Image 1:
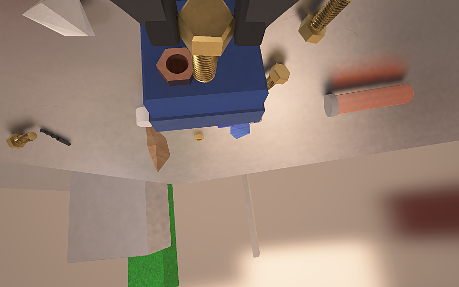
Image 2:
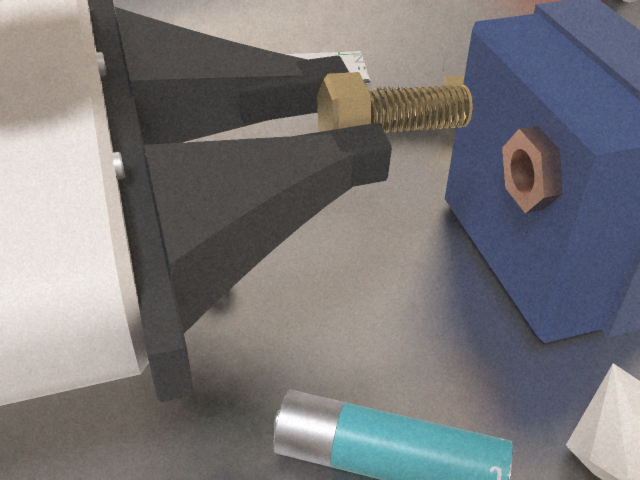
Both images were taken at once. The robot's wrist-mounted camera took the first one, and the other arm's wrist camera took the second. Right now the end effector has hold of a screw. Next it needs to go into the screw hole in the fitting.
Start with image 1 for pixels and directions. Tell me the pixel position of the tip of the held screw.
[203, 72]
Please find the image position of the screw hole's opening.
[177, 63]
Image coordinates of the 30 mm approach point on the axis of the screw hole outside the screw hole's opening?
[165, 15]
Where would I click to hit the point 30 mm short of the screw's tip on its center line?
[206, 23]
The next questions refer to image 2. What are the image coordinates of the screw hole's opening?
[522, 171]
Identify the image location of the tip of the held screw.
[464, 105]
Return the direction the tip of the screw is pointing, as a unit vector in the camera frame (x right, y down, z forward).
[0.97, -0.11, 0.22]
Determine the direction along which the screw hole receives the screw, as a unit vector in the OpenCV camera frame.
[0.96, -0.19, 0.23]
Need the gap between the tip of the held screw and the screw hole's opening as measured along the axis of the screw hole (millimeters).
11.3 mm
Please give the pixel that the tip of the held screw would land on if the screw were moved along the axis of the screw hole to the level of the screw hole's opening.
[508, 98]
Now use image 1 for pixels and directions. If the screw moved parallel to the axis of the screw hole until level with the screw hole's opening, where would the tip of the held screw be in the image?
[204, 85]
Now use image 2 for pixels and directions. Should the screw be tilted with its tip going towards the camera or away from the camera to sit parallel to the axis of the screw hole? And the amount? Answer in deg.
0 degrees
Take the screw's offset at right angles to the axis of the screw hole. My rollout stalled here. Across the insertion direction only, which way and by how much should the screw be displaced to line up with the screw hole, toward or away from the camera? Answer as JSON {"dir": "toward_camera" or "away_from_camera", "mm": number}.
{"dir": "toward_camera", "mm": 1.5}
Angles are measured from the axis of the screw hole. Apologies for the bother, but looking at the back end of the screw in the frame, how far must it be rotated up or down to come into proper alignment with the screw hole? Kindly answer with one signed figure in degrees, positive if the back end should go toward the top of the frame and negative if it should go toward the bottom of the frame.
-5°
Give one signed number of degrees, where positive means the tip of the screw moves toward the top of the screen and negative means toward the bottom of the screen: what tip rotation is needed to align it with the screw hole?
5
